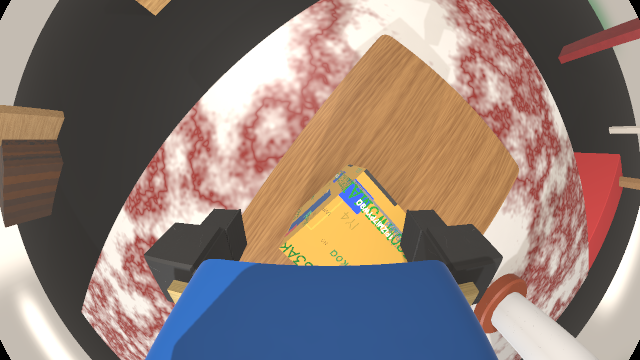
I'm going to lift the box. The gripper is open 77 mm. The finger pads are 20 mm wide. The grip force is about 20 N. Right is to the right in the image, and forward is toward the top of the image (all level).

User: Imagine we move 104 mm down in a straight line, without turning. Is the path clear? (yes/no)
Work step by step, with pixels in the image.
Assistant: Path of the gripper's tip: (323, 229) to (323, 193)
Height above the table: 94 mm to -10 mm
After 6 mm, a finger hits the box at (397, 240).
Answer: no
